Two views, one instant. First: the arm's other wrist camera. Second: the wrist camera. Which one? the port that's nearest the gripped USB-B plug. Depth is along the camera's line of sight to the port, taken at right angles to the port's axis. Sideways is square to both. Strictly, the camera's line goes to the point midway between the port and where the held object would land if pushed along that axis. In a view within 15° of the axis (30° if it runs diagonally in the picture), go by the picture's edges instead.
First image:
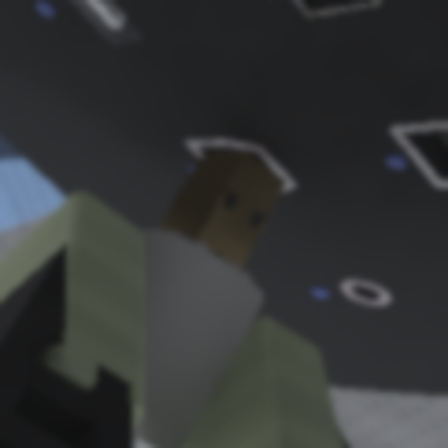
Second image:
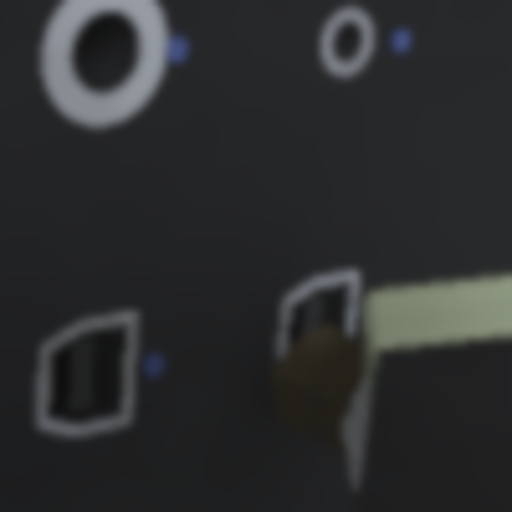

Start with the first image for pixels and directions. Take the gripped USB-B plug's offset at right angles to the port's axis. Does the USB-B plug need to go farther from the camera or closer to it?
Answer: Farther from the camera, by 5.2 mm.
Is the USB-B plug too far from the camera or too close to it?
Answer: Too close to the camera, by 5.2 mm.
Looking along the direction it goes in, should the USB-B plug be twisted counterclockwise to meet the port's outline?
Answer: No.
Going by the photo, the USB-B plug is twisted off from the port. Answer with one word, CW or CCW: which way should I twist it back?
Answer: CW
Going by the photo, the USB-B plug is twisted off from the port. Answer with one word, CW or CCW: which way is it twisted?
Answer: CCW
